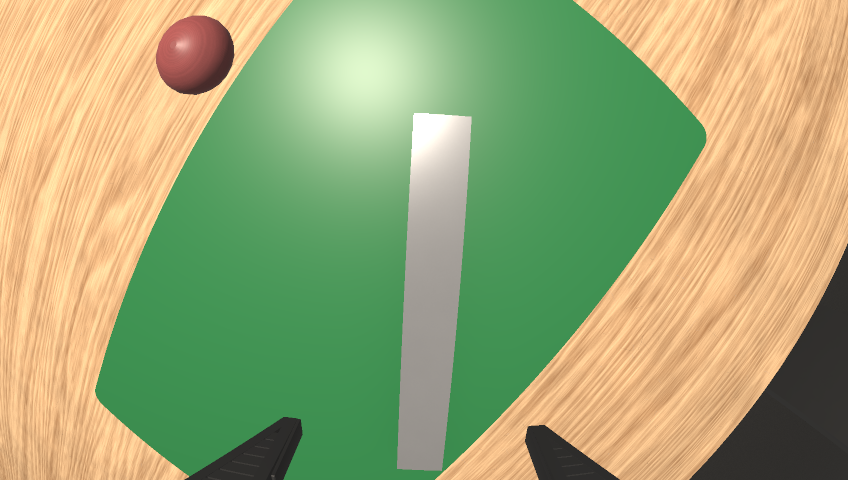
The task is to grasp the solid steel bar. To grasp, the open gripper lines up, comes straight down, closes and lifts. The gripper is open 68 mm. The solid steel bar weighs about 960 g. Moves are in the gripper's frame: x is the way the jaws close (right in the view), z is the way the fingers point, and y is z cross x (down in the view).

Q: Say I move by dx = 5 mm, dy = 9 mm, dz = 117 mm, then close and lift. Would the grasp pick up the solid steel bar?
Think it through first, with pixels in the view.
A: Open fingertips: [367, 319] and [485, 323]
Their height above the table: 14 mm
Way in: clear.
The fingers overlap it by 4 mm from their tips.
Width at the pads: 30 mm
Once gripped, the pads press on it head-on.
Weight: about 960 g
Center of mass: [429, 314], 3 mm horizontally from the middle of where it's gripped
The pads can hold that.
Answer: Yes.

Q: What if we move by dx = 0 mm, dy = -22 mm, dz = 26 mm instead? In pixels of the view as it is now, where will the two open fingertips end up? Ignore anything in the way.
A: [316, 330] and [517, 337]

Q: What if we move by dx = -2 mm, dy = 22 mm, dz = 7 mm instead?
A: [309, 463] and [506, 470]

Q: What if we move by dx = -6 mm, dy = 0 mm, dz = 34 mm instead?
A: [309, 373] and [489, 380]

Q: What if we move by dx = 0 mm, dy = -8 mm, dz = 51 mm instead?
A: [333, 338] and [499, 343]

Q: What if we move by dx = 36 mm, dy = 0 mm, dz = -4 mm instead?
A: [420, 443] and [634, 430]

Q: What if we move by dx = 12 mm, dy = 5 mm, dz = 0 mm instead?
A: [340, 442] and [558, 443]

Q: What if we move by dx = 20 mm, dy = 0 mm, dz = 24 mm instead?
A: [374, 392] and [563, 392]

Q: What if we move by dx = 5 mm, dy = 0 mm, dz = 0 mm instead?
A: [317, 428] and [541, 432]
